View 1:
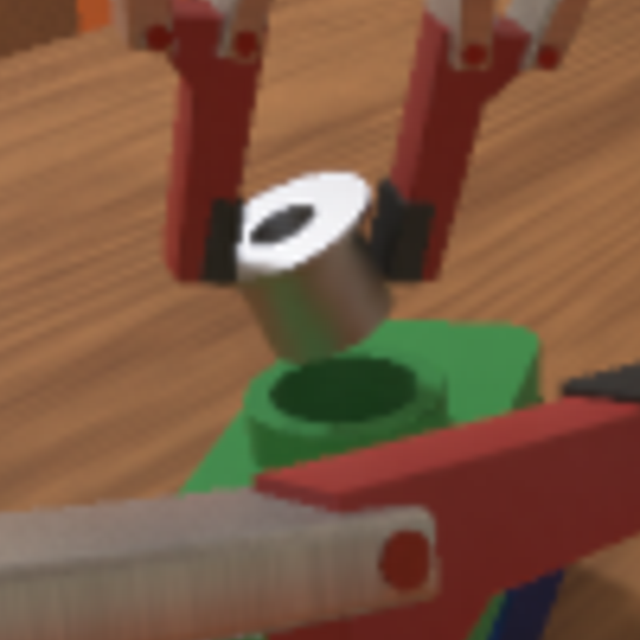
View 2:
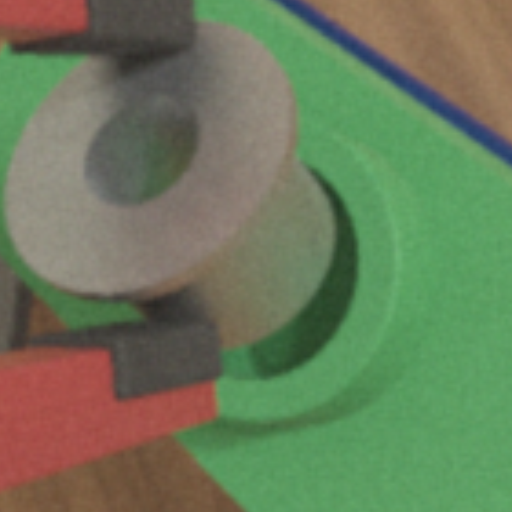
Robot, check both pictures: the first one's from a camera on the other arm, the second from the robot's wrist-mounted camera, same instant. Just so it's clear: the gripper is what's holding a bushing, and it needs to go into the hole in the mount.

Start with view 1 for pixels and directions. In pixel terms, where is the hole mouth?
(345,388)
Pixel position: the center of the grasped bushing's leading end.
(333,321)
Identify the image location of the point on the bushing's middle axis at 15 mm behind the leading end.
(299,257)
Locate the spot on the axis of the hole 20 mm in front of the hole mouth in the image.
(336,291)
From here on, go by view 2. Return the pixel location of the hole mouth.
(251,264)
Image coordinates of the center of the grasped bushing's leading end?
(231,251)
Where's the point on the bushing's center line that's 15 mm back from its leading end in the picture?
(171,185)
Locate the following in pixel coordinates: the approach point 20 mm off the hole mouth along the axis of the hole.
(165,240)
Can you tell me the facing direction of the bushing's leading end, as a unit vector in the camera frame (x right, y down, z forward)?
[0.53, 0.54, 0.65]
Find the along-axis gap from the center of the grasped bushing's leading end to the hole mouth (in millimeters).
12.2 mm
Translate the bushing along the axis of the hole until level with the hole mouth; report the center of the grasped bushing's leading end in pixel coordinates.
(281,265)
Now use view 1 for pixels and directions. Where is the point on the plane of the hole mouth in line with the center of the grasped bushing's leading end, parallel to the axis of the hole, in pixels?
(338,380)
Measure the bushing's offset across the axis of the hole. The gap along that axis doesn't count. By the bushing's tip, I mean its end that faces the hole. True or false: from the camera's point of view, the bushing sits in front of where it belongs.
False
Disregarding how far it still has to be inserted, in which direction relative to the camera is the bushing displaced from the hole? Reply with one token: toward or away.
away
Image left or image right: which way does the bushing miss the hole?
Image left
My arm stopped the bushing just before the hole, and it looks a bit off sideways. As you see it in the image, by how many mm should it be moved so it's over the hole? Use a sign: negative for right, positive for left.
-1.1 mm
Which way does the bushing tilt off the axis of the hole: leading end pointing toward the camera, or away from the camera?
Away
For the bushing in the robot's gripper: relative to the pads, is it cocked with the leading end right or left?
Right
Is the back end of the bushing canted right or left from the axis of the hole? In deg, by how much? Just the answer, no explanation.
Left, 20°
